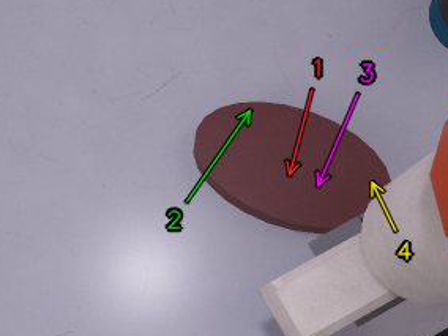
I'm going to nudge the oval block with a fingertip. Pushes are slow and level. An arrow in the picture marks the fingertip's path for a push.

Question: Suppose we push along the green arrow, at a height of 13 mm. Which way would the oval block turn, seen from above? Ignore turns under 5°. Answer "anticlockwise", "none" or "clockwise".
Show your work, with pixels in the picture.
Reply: The push goes from [186, 201] to [249, 110].
In the picture, it goes mostly up.
The center of mass is at [289, 167].
The push's line passes left of the center of mass.
Pushing up, left of the center of mass, turns it clockwise.
Answer: clockwise
